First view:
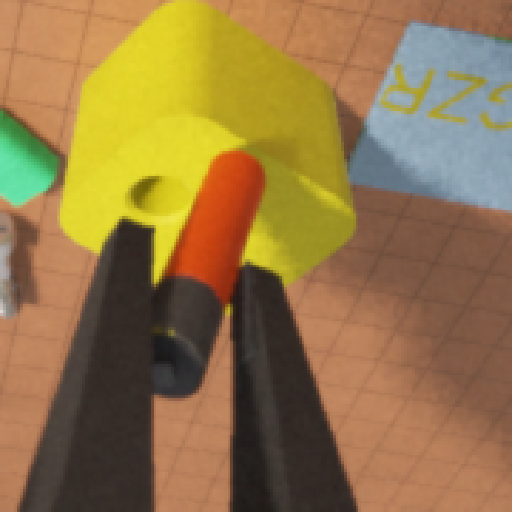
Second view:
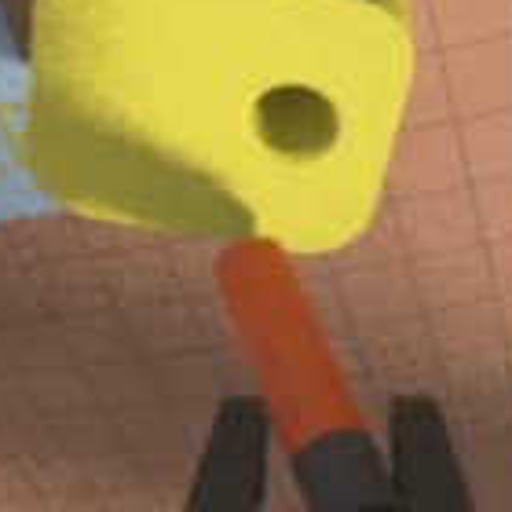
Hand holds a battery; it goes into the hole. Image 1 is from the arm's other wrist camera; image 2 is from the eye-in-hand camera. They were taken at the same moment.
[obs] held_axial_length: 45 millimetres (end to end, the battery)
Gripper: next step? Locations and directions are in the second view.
Swing the battery's tail end 20.7 degrees to the left and 5.8 degrees nearer to the camera, pivoting on its tip. Shift the battery 0.44 cm to the right and 1.96 cm nearer to the camera. Then slide it straight in.
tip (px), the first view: (237, 175)
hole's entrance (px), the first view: (159, 200)
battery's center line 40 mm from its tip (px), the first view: (173, 343)
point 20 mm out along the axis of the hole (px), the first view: (153, 298)
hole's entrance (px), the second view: (291, 123)
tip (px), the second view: (248, 260)
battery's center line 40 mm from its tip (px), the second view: (352, 499)
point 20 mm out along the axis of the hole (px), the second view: (286, 219)
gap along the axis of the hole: 0.62 cm
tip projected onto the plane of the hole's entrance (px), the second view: (251, 232)
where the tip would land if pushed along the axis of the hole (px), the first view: (236, 148)
